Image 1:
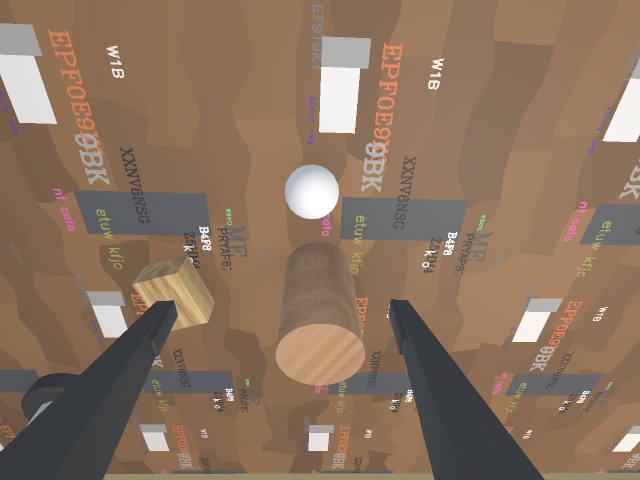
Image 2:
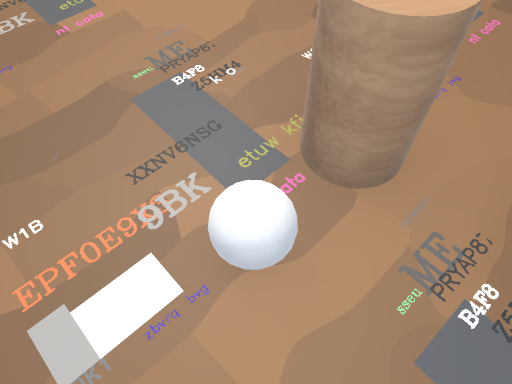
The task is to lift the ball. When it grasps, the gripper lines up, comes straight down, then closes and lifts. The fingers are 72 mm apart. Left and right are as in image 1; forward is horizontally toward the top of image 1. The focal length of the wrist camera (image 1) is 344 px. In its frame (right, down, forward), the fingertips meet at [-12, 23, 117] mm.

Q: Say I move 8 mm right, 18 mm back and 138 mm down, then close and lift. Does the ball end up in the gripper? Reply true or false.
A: true
